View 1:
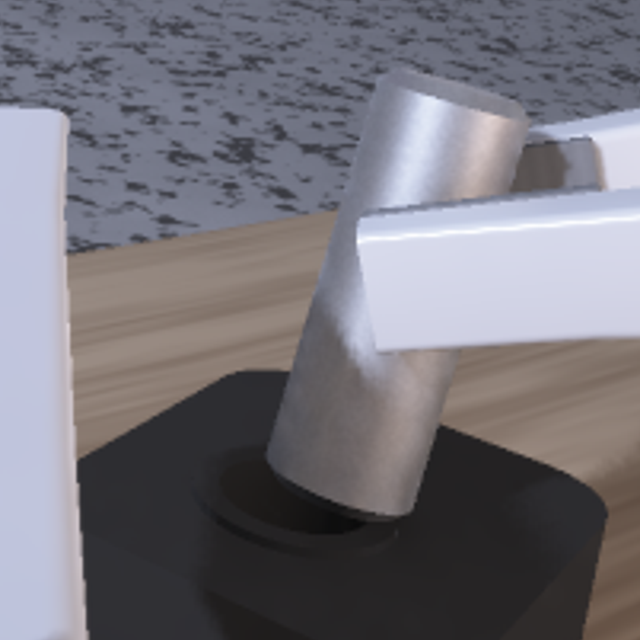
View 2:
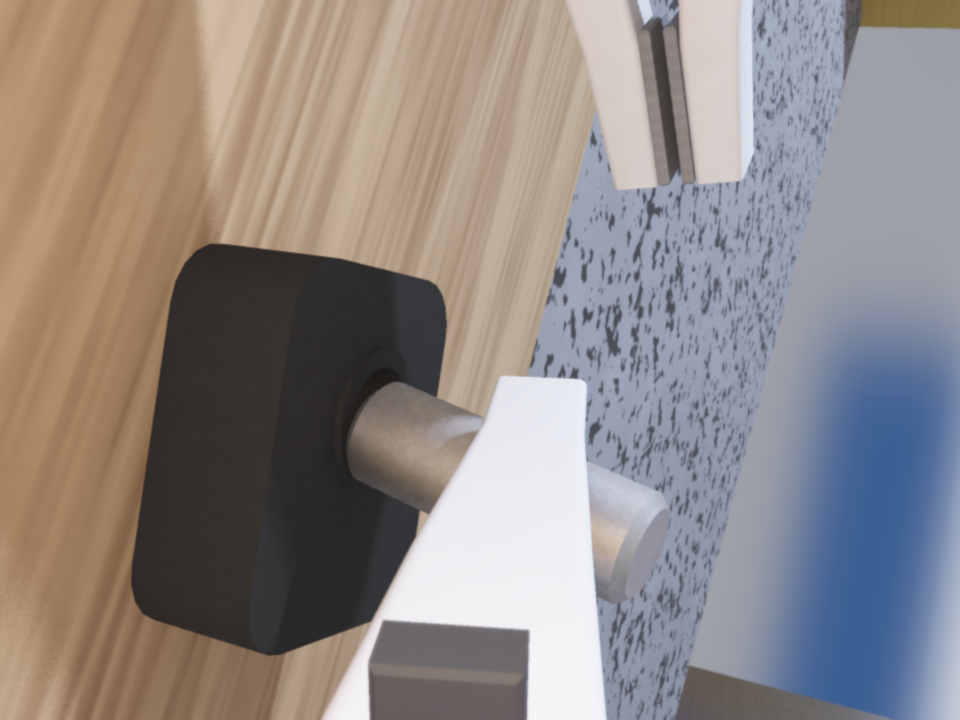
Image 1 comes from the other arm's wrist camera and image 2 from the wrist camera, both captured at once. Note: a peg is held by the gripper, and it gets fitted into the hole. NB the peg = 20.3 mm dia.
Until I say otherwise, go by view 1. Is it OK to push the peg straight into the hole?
Not yet. Tilt the peg's tail end 6.7° to the left and 9.5° toward the viewer, pivoting on its tip. Shift the peg 5 mm to the left. Then push it straight in.
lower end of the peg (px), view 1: (334, 494)
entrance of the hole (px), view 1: (294, 495)
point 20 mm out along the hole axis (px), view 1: (317, 360)
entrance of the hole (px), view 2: (379, 419)
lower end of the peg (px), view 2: (373, 428)
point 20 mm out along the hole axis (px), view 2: (470, 436)
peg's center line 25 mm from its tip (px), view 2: (482, 477)
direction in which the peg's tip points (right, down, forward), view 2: [-0.84, -0.33, 0.44]
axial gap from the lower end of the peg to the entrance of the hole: 2 mm
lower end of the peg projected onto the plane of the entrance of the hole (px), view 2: (365, 426)
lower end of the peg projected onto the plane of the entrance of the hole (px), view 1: (332, 506)
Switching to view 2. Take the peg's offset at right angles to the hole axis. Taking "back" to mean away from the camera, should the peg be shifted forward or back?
back
